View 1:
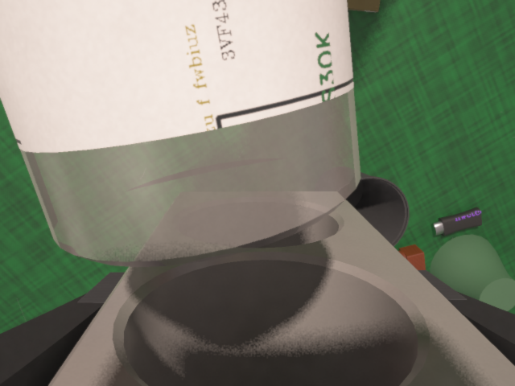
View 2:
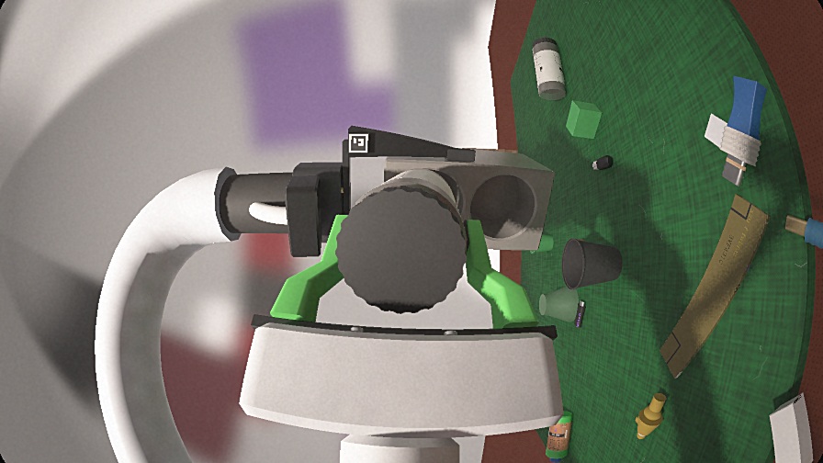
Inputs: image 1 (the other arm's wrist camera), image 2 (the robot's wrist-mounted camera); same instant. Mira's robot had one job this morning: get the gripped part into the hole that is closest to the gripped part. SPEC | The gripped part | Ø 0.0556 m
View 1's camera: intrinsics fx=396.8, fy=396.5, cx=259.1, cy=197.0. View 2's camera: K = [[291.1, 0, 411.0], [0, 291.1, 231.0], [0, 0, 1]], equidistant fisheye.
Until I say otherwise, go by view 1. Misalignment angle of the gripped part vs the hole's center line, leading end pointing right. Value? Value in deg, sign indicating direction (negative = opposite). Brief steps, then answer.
Leading end at (212, 197)
30 mm back along its center line: (176, 29)
If it were straight, that would be at (208, 29)
The difference has a component of 30.3 px left
At about 5.92 px/mm, that's 30.3 / 5.92 = 5.1 mm
Its tail end leans asin(5.1 / 30) = 10° that way, so its leading end points right
So: 10
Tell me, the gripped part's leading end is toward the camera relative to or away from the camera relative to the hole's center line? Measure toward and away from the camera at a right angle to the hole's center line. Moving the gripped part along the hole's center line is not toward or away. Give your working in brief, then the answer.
View 1: leading end at (212, 197), hole at (269, 306)
View 2: leading end at (419, 202), hole at (428, 204)
Let g be the gap along the axis, d the offset away from view 1's camera, and s the offset to the right in view 1
s ≈ -11.9 mm
In view 1 it looks 20.1 mm out along the axis: 0.87 g + 0.49 d + 0.03 s = 20.1
In view 2 it looks -7.0 mm across the axis (right is positive): 0.98 d - 0.19 s = -7.0
Solving: g = 28.8 mm, d = -9.4 mm
So: toward
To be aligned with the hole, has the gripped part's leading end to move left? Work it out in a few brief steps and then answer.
Leading end at (212, 197), hole at (269, 306)
Gap along the axis ≈ 28.9 mm
Pushed straight in, it lands at (215, 330)
Its miss has a component of 53.9 px left
Scale that way ≈ 4.52 px/mm
Offset = 53.9 / 4.52 = 11.9 mm
So: no
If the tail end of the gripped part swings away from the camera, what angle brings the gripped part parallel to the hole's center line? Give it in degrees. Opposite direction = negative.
5
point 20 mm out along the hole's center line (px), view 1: (270, 225)
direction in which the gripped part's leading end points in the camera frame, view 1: [0.16, 0.93, 0.33]
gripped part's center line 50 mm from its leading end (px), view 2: (414, 215)
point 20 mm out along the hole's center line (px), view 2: (429, 212)
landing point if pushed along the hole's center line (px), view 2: (418, 191)
